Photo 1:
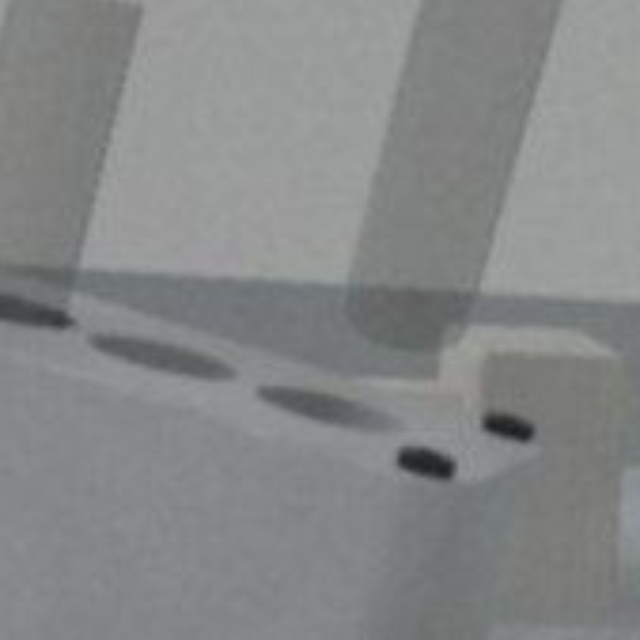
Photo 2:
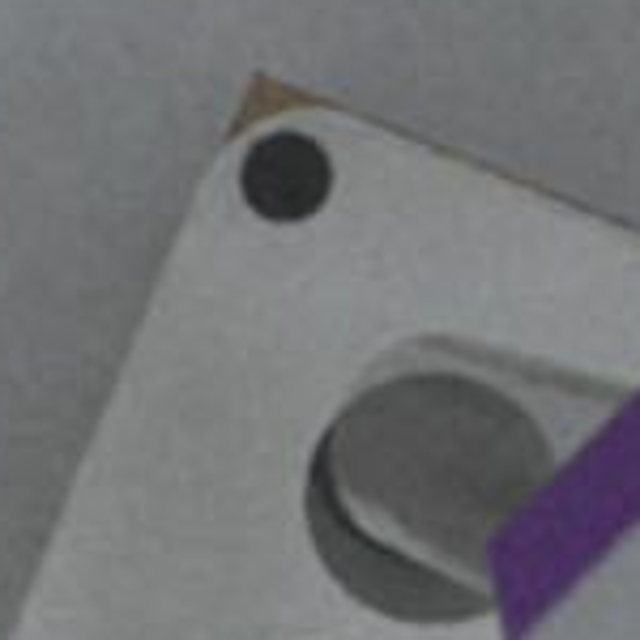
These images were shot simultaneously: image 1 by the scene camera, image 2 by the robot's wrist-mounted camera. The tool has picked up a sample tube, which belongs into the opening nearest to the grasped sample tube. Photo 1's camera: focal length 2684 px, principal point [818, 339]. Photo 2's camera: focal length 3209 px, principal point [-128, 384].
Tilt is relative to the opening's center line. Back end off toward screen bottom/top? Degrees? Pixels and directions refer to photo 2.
Toward screen bottom, 2.1°
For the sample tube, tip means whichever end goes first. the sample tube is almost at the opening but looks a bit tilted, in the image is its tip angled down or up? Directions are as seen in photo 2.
its tip is angled up.
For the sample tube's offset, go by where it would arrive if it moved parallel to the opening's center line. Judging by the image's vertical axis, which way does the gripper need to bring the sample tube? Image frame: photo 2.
Down
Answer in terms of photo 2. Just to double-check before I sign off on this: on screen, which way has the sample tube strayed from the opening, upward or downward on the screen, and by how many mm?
Upward, 5.6 mm
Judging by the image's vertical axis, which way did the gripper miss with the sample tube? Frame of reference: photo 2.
Up
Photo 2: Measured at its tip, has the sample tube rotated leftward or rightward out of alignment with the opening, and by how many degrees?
Leftward, 20.3°
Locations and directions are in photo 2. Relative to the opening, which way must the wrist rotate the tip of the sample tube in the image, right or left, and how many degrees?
Right, 20.3 degrees
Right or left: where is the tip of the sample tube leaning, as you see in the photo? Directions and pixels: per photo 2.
left
